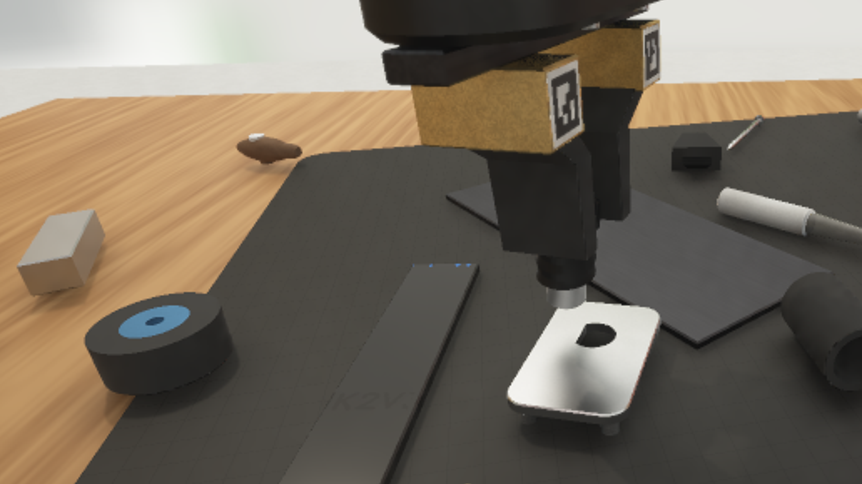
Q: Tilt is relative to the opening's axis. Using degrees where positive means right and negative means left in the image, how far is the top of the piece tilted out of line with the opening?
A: 4°
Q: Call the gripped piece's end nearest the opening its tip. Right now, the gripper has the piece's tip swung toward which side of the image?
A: Left
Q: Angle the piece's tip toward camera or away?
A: toward
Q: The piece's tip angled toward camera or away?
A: away
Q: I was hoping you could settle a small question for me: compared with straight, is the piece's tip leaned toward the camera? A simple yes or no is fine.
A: No
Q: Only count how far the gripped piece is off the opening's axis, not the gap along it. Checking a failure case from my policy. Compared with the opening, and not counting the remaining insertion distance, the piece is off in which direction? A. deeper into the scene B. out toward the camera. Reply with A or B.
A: A
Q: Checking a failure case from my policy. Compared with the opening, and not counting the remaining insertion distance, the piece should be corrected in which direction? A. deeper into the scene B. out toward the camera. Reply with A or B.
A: B
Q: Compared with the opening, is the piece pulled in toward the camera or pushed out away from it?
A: Pushed out
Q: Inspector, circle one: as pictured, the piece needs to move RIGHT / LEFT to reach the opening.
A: Right
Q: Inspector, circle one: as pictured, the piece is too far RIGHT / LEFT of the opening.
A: Left
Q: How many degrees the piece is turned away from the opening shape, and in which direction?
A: 19° clockwise
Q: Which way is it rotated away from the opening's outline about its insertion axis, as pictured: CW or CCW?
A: CW
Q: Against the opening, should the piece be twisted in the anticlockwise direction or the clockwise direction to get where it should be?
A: anticlockwise
